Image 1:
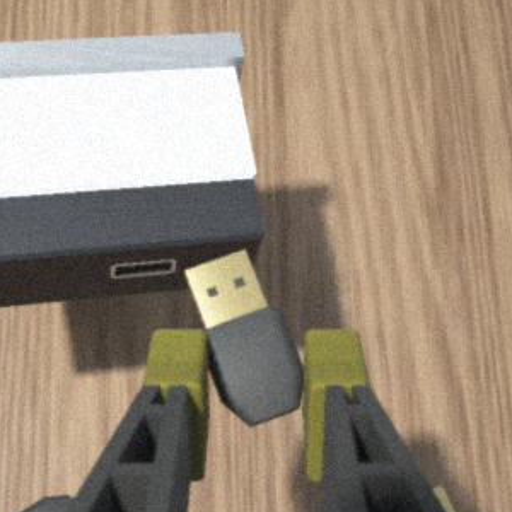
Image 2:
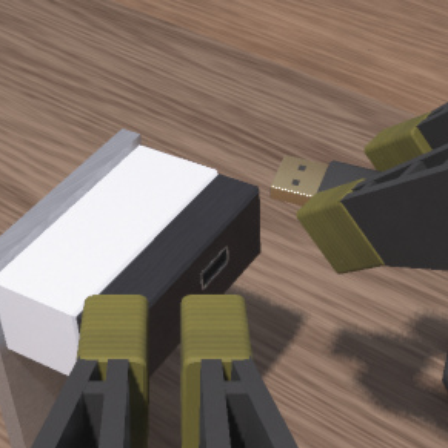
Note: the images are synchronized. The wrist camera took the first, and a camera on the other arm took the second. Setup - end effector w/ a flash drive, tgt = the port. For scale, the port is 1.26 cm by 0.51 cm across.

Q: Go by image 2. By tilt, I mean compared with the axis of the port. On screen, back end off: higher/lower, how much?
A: Higher, 4.7°
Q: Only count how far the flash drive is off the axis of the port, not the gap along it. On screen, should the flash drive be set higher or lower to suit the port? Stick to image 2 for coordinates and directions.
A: lower
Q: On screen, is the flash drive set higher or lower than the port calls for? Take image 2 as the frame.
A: higher
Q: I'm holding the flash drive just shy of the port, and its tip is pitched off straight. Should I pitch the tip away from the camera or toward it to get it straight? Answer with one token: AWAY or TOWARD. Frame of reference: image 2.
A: AWAY
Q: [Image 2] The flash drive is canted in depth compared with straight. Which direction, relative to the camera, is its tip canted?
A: Toward the camera
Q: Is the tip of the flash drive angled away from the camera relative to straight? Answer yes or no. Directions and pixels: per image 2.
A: no
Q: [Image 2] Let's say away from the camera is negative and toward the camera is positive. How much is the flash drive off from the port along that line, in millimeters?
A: +12.7 mm
